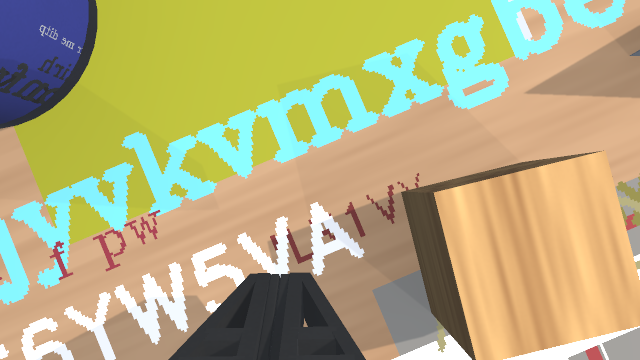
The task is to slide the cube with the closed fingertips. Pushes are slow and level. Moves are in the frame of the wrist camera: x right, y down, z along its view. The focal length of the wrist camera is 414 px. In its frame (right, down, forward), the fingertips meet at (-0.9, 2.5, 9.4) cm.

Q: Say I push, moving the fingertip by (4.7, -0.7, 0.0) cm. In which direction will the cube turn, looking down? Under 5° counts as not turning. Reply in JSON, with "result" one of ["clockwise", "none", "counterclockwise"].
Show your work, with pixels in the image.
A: The push goes from (281, 290) to (492, 259).
In the image, it goes mostly right.
The center of mass is at (503, 245). Projected to the push's height, it's at (524, 252).
The push's line passes through the center of mass.
Pushing right, through the center of mass, slides it with almost no turn.
Answer: {"result": "none"}
